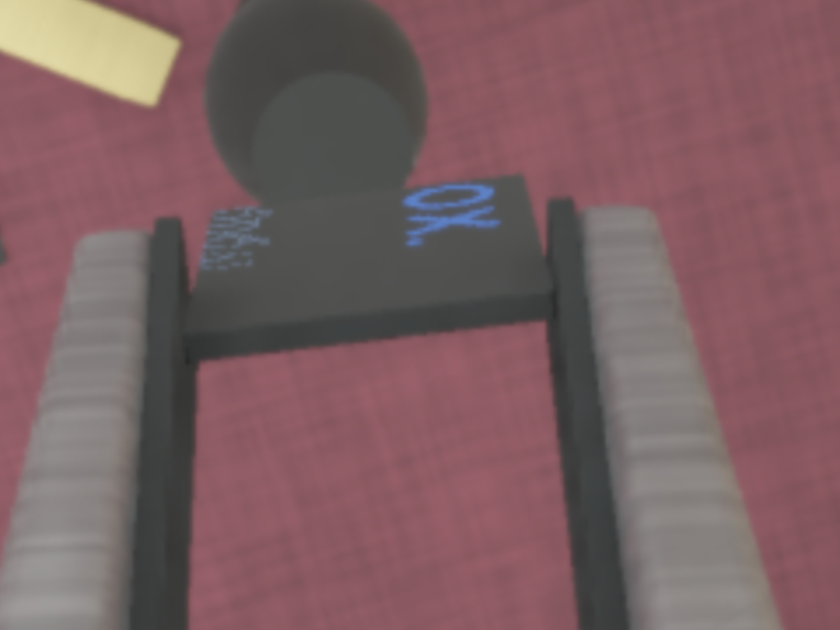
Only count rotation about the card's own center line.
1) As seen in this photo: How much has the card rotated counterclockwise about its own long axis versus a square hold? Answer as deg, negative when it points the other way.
4
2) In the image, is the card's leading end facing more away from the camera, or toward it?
Away
